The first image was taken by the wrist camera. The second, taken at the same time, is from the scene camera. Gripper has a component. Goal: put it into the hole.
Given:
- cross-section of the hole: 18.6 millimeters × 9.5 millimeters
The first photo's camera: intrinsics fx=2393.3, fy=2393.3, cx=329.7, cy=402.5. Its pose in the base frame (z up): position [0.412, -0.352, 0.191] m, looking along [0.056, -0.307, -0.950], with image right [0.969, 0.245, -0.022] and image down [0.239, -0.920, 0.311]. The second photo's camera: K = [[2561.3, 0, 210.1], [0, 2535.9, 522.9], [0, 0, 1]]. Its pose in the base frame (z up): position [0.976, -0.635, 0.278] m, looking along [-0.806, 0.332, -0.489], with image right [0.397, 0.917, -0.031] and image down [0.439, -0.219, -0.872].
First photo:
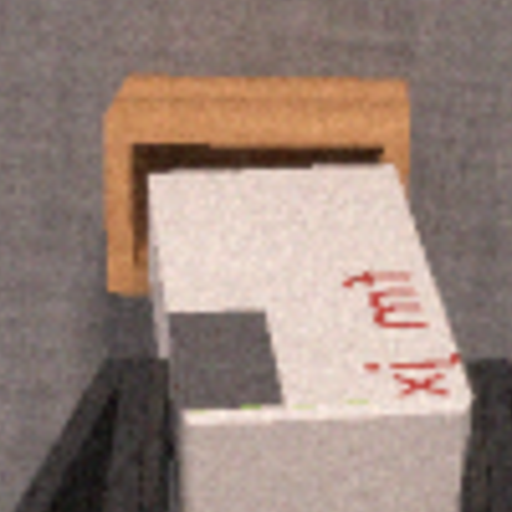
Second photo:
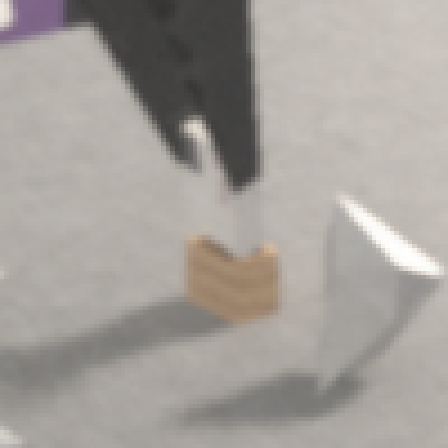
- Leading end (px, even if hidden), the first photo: x=270, y=219
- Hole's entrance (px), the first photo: x=256, y=208
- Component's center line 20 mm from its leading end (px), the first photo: x=301, y=358
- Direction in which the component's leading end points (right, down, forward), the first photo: [-0.13, -0.53, 0.84]
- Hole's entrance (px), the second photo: x=231, y=245
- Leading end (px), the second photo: x=232, y=238
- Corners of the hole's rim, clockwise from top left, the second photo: x=195, y=239, x=224, y=229, x=268, y=251, x=238, y=260
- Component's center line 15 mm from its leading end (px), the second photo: x=225, y=192
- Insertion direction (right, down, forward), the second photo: [0.03, 0.87, 0.49]
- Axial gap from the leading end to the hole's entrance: 2 mm
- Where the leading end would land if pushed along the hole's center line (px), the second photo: x=233, y=246
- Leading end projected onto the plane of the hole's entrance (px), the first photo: x=271, y=212
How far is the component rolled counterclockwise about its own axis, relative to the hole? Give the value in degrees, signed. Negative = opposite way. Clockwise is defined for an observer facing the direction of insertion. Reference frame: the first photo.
0
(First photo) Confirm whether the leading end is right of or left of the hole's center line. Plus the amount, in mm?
Right, 1 mm
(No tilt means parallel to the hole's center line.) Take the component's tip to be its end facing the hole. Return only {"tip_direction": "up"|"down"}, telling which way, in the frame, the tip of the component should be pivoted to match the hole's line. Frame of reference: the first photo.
{"tip_direction": "down"}
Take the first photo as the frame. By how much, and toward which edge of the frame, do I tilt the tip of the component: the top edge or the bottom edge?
14° toward the bottom edge
